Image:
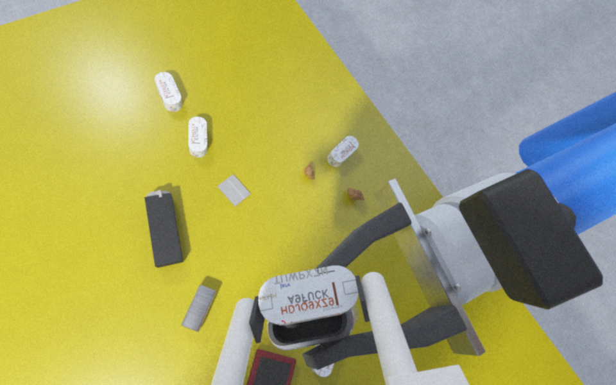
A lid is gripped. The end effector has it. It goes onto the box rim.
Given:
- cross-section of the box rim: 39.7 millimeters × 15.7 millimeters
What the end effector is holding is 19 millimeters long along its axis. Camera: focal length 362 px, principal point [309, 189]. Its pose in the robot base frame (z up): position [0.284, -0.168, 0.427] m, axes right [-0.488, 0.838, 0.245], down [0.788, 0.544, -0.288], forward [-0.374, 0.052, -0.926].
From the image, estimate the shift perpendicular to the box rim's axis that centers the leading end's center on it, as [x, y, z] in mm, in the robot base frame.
[11.3, 4.9, -0.8]
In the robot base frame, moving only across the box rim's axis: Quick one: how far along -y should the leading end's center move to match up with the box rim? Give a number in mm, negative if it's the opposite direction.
-5
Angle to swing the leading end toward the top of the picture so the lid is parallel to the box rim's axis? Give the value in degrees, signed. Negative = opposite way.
5.4
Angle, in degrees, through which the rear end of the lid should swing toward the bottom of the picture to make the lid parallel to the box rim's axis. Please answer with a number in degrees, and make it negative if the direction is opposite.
5.4
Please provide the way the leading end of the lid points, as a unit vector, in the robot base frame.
[-0.06, 0.26, -0.96]
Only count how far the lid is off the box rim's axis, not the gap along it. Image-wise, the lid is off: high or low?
High
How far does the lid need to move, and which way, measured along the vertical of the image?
12 mm toward the bottom
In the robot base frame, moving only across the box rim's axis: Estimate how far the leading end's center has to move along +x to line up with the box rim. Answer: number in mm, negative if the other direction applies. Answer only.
11
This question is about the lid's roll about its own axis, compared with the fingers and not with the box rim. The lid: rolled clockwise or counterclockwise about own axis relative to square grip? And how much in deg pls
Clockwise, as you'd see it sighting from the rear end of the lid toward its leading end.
0.2° counterclockwise
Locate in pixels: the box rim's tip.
[306, 324]
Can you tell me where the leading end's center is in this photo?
[309, 298]
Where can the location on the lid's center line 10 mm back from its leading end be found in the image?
[308, 295]
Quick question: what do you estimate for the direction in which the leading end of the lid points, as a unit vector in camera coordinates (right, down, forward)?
[0.01, 0.37, 0.93]
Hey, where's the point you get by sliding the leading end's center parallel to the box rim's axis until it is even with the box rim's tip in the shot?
[310, 297]
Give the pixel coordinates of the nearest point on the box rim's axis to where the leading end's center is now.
[305, 324]
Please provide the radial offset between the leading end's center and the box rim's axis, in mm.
12
